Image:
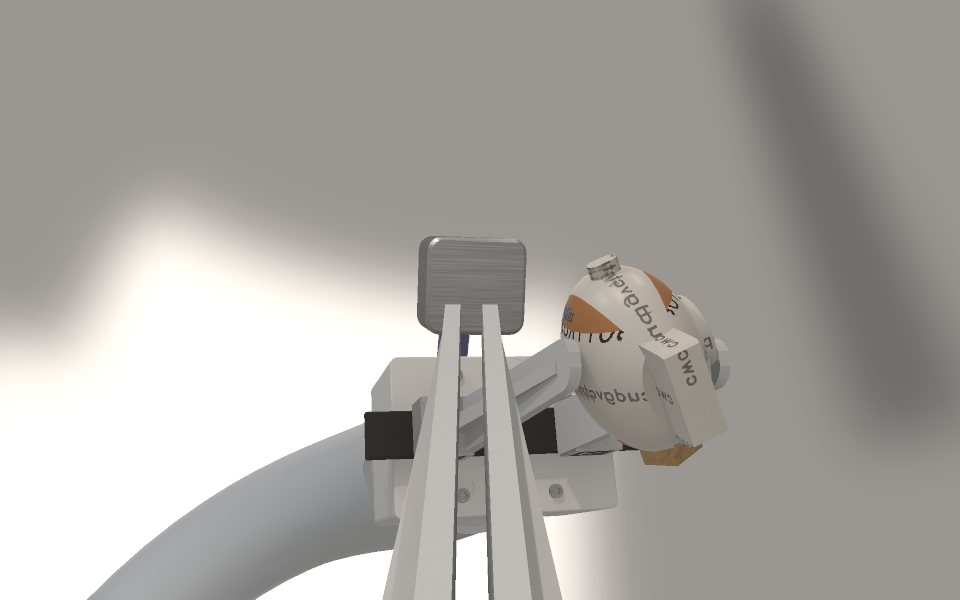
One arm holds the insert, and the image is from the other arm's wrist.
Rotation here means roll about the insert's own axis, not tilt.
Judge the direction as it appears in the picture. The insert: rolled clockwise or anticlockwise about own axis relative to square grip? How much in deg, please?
anticlockwise, 25 degrees
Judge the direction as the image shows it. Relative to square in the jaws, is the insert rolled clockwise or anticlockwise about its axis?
anticlockwise
